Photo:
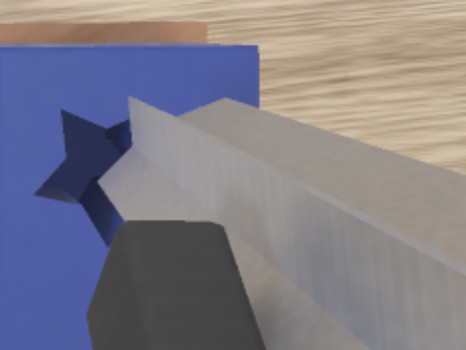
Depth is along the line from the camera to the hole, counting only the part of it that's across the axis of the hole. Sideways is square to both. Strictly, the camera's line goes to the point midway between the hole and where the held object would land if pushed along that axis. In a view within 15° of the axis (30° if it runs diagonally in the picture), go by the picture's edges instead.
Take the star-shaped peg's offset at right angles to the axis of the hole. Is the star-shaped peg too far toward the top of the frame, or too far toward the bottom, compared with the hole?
Too far toward the top

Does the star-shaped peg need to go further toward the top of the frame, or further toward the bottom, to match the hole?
Further toward the bottom

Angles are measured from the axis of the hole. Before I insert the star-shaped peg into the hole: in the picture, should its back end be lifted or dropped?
Lifted

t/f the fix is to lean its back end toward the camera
false
